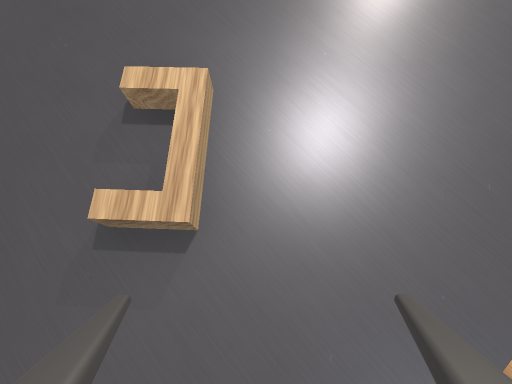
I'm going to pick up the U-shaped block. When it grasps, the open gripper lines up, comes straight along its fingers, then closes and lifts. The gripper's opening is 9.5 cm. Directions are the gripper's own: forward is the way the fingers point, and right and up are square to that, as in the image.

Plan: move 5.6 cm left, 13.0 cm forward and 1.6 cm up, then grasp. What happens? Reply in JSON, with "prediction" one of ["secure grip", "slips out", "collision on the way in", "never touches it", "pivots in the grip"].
{"prediction": "secure grip"}

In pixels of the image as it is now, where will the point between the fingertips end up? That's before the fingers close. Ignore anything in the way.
(186, 148)

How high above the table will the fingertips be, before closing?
1.1 cm

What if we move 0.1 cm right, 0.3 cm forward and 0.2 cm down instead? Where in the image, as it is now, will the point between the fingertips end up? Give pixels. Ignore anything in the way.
(263, 294)

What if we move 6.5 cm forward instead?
(260, 208)
